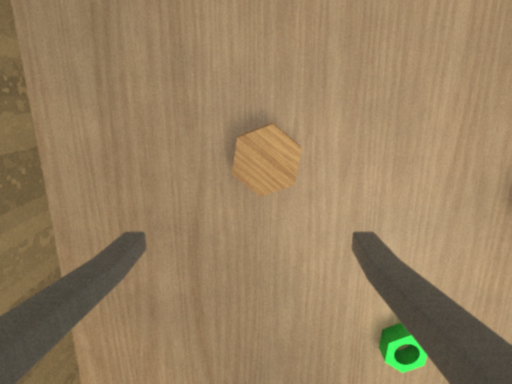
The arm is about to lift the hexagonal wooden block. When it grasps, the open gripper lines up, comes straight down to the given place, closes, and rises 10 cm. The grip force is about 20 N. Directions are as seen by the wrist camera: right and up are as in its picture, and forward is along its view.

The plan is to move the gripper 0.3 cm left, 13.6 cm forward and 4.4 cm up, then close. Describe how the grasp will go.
It's held firmly, and lifts cleanly.

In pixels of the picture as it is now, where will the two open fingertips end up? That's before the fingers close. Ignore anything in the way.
(193, 167) and (302, 167)

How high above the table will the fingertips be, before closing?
1.0 cm

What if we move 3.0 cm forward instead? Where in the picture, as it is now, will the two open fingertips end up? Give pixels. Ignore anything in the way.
(163, 233) and (335, 233)

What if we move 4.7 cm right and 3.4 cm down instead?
(247, 315) and (456, 317)

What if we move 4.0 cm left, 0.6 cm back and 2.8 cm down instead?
(50, 305) and (262, 307)

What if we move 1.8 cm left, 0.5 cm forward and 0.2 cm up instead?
(110, 236) and (309, 236)
